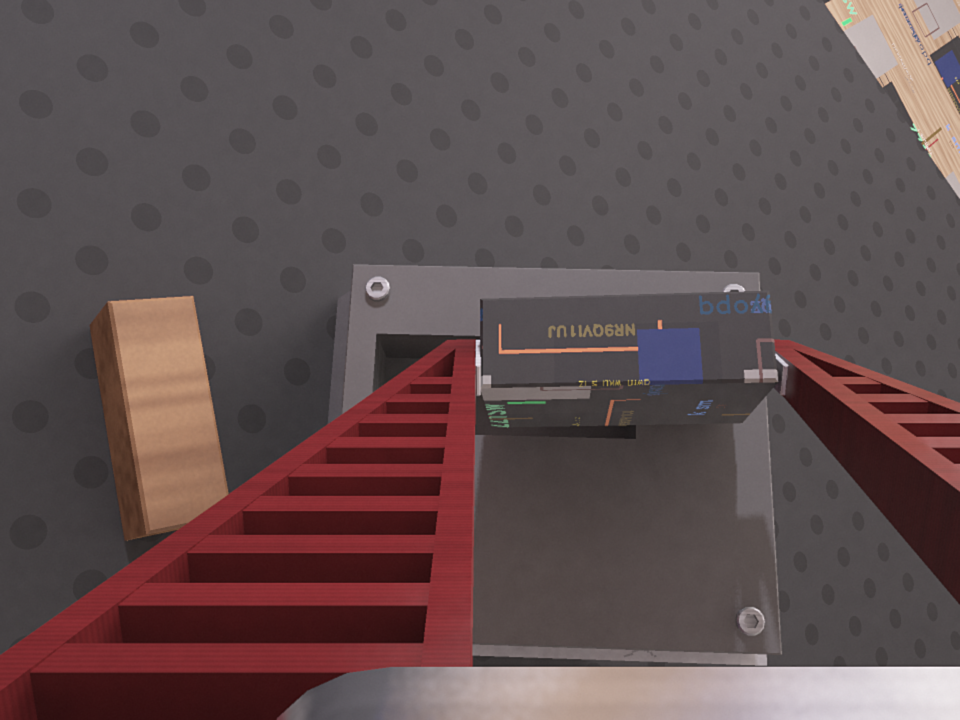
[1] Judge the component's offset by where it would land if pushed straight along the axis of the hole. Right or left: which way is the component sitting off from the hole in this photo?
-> right
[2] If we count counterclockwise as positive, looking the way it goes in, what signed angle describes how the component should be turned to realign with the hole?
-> -2°
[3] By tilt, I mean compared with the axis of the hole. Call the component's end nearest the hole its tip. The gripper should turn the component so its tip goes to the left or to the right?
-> So the tip goes to the left.
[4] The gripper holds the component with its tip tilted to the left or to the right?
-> The tip is tilted to the right.
